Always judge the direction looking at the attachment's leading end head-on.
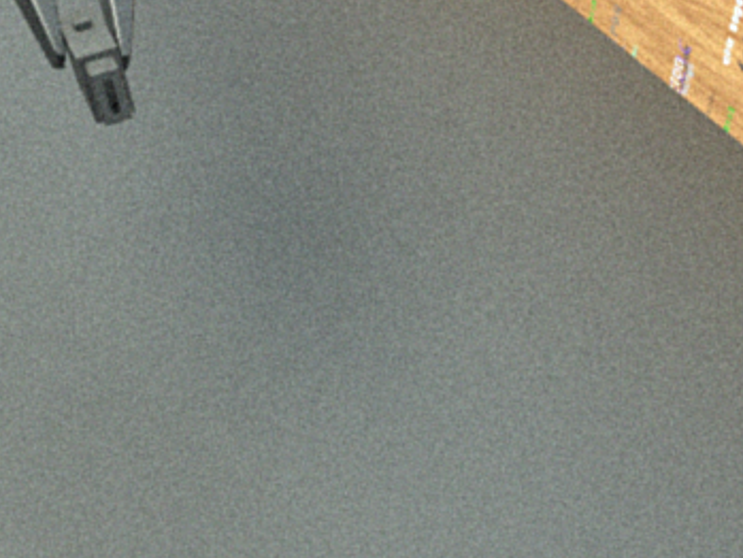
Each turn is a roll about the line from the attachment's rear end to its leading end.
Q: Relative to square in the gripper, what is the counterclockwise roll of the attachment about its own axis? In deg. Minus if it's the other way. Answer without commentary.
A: 19
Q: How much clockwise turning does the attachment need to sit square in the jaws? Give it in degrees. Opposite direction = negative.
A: 19
